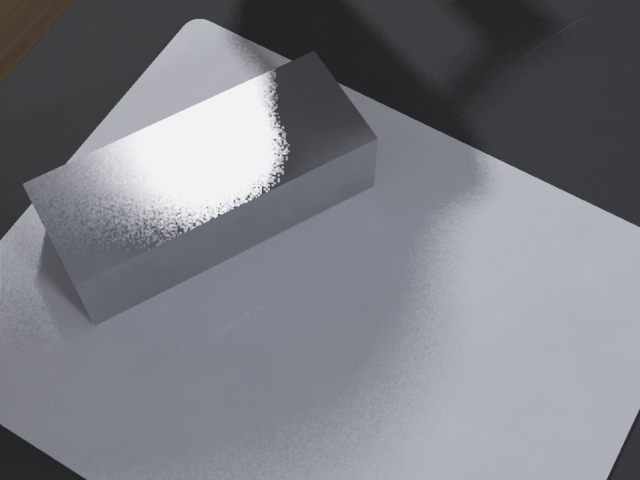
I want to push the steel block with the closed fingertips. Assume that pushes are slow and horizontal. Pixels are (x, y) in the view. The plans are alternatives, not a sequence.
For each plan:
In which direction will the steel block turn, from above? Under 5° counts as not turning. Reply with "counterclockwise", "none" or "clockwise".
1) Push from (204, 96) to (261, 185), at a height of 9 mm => clockwise
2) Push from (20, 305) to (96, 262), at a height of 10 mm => none
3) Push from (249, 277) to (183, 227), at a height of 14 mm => clockwise
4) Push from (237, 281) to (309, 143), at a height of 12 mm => counterclockwise
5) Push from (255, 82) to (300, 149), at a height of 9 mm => clockwise
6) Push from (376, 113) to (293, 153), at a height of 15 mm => none
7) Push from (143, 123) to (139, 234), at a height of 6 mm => counterclockwise
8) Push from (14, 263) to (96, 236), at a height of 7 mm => none
